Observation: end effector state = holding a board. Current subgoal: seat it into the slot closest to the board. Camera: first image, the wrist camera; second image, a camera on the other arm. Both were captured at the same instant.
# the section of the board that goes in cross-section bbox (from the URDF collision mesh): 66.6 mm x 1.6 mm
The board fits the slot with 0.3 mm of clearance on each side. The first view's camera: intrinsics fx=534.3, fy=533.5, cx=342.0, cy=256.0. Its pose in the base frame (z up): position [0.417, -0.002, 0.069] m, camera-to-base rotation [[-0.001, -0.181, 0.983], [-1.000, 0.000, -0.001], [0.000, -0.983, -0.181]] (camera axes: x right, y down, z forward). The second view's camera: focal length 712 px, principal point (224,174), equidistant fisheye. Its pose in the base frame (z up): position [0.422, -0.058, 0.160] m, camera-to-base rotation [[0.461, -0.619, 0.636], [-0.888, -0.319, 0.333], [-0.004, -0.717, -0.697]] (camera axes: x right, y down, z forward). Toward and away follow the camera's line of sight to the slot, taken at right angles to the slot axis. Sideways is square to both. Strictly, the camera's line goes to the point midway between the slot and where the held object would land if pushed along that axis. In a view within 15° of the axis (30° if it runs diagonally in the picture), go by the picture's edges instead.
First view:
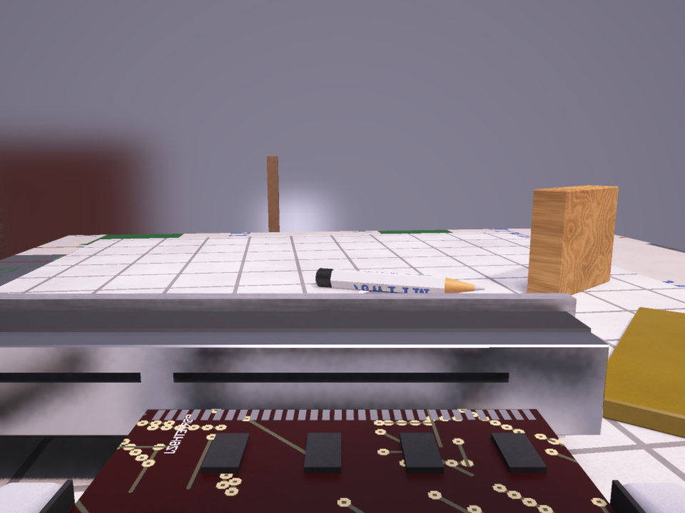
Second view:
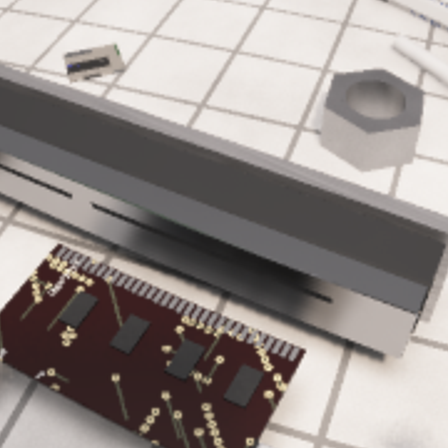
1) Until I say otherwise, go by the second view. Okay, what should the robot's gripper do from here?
It's lined up and straight, so push it straight in.
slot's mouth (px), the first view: (341,377)
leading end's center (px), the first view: (342,413)
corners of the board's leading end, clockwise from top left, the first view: (155,408), (528,408), (528,417), (155,417)
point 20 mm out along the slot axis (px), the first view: (340,427)
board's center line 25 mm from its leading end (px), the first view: (342,506)
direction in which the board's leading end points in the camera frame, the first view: [0.00, -0.18, 0.98]
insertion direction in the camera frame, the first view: [0.00, -0.18, 0.98]
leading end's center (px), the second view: (173,295)
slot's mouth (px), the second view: (204,250)
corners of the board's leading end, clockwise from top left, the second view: (62,244), (301,347), (300,351), (63,248)
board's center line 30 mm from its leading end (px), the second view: (103,396)
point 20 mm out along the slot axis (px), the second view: (162,310)
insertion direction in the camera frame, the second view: [0.46, -0.62, 0.64]
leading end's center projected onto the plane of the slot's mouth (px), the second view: (205,251)
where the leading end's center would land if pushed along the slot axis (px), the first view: (342,377)
